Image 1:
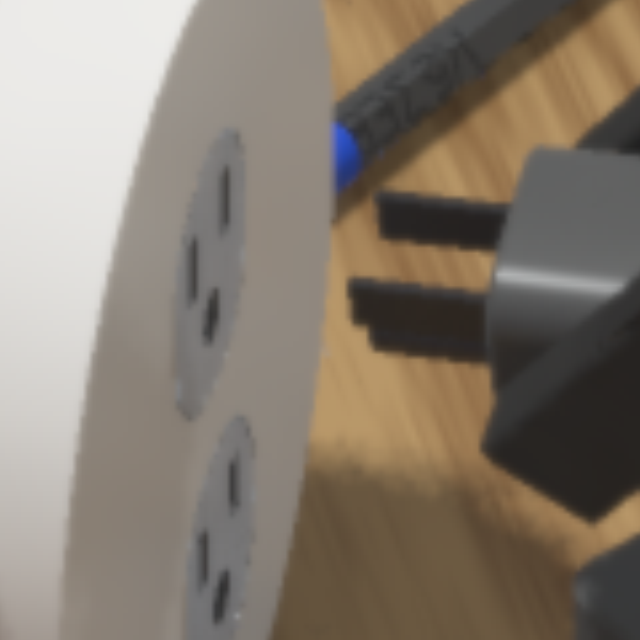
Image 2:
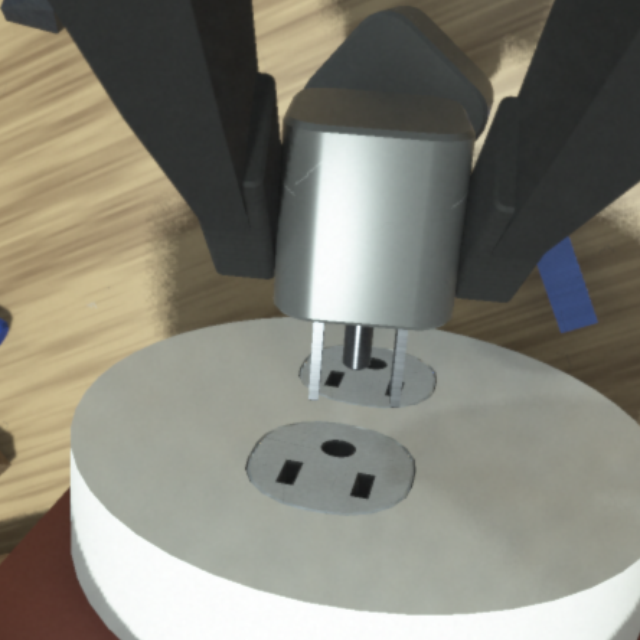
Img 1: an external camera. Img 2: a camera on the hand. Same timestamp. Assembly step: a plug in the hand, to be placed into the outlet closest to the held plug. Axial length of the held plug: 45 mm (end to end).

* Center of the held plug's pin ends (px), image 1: (367, 290)
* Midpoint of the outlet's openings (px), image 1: (210, 274)
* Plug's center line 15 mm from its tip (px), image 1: (507, 307)
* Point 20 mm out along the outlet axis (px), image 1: (392, 303)
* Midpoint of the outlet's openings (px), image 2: (332, 464)
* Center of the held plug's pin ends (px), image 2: (355, 381)
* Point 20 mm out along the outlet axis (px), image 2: (342, 359)
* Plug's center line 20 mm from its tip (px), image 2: (365, 266)
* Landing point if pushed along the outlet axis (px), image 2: (344, 477)
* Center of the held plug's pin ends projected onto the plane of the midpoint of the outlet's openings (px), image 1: (202, 264)
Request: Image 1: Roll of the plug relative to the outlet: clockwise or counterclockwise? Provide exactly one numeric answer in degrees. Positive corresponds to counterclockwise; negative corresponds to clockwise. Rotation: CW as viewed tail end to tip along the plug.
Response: 9
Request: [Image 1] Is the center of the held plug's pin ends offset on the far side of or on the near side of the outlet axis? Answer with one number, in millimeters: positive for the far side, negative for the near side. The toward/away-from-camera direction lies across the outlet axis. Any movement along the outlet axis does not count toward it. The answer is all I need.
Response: -5
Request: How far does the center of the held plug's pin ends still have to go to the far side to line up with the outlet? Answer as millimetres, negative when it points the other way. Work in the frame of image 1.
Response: 5
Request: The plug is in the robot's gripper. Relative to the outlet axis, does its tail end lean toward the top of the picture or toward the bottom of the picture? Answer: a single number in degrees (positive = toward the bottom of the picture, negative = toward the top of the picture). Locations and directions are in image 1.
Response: -2
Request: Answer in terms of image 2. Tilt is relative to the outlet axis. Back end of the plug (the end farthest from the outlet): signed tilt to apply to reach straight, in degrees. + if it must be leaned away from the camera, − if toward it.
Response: 2°
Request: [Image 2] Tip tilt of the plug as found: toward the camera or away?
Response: As found, the tip is tilted 2° away from the camera.
